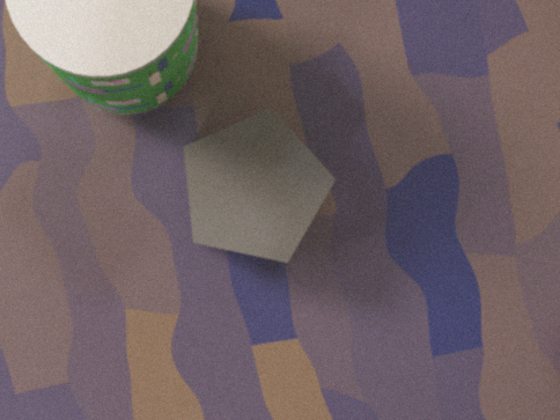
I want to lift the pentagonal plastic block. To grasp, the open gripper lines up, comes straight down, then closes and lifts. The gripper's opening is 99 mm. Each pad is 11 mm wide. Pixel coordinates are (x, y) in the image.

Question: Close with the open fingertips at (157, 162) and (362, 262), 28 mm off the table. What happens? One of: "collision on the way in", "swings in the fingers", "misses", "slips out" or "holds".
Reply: holds
